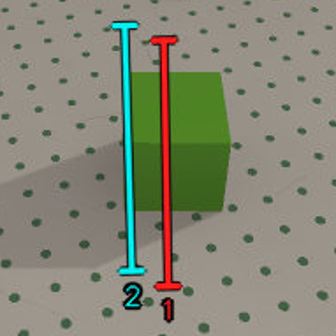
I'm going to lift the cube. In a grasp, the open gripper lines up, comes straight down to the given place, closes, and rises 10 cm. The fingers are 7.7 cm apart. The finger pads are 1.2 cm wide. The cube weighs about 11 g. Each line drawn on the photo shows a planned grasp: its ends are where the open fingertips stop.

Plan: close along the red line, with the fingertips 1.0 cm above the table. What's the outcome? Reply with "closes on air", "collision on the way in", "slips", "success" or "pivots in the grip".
success
